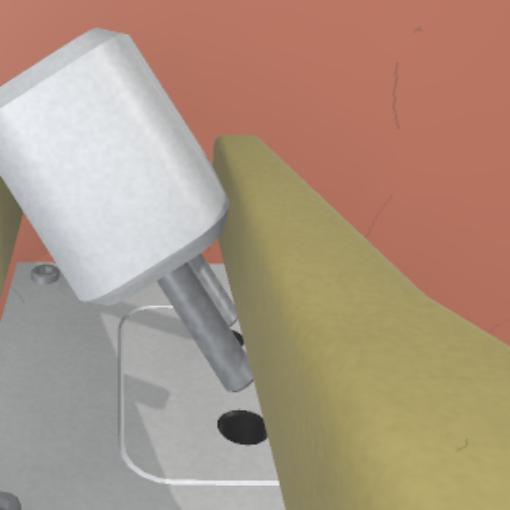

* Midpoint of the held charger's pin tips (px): (234,350)
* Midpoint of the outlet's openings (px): (232,379)
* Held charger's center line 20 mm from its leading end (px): (152,221)
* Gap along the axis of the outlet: 5.0 mm
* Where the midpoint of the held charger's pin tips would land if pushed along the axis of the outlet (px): (233,384)
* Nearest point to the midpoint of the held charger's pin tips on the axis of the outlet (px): (233,345)

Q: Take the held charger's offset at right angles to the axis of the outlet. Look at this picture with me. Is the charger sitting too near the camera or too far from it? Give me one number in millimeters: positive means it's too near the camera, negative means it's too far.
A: +1.1 mm

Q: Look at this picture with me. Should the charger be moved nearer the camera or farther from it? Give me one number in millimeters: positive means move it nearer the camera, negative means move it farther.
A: -1.1 mm

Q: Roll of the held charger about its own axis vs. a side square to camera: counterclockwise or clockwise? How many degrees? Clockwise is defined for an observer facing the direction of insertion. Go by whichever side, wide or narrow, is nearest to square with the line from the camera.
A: 7.7° clockwise

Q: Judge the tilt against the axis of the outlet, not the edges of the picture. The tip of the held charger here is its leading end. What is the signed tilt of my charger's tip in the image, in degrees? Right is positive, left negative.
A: 34.4°

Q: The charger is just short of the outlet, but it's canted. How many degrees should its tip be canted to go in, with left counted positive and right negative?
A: +34.4°

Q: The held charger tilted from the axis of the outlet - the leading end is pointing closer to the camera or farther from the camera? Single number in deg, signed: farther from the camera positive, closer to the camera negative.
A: -5.7
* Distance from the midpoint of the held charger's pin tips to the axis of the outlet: 1.1 mm
